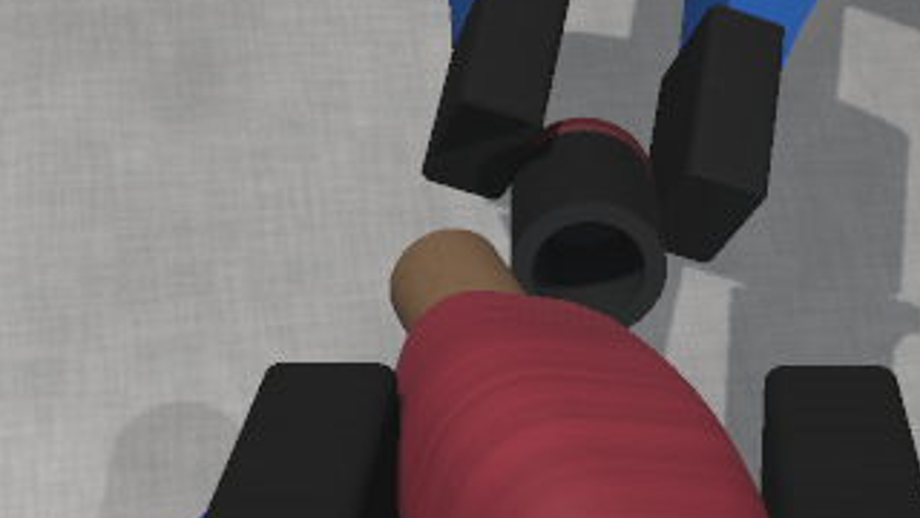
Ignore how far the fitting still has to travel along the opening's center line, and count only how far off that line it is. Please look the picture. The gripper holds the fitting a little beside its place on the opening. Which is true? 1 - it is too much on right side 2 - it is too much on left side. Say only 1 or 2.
2

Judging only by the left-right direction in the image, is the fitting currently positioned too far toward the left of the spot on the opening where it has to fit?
Yes

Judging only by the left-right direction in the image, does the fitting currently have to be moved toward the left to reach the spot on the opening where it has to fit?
No

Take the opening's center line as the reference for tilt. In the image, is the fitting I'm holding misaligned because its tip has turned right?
No

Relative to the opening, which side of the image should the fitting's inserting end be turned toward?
Right

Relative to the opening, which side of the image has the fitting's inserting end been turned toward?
Left

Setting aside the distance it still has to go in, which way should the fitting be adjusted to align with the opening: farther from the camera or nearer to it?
Farther
